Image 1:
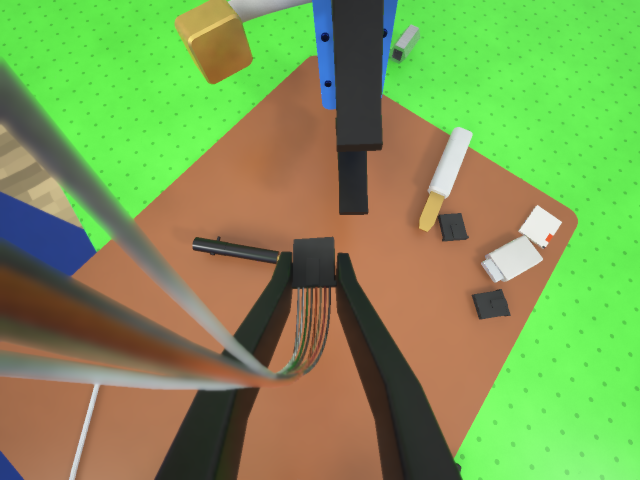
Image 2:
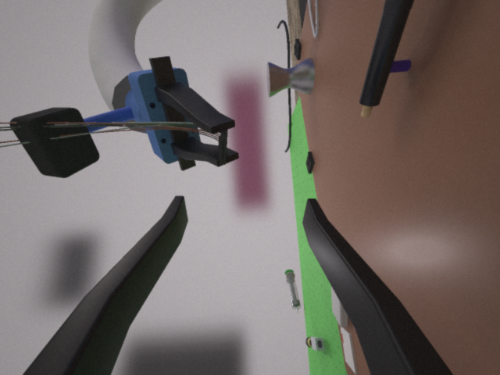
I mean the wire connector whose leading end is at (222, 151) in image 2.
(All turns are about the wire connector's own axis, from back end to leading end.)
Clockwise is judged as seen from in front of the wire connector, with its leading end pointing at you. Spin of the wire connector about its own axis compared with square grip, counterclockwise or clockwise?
clockwise
